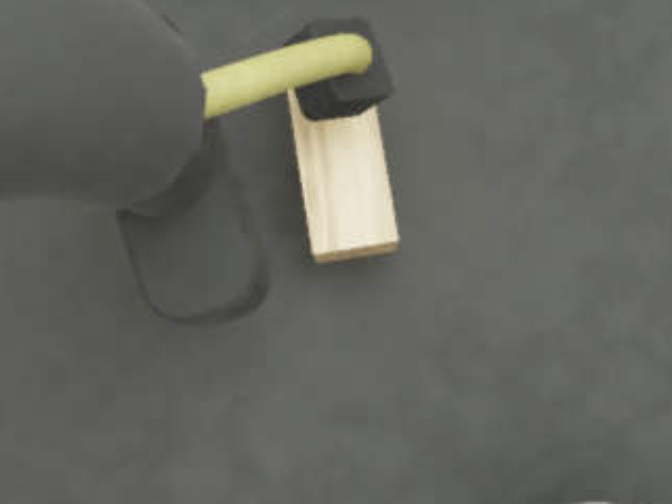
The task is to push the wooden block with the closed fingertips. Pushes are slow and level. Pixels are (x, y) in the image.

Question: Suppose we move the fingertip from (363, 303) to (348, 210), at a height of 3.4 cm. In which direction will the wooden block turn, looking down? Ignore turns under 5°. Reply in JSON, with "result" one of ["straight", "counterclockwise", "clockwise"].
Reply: {"result": "straight"}
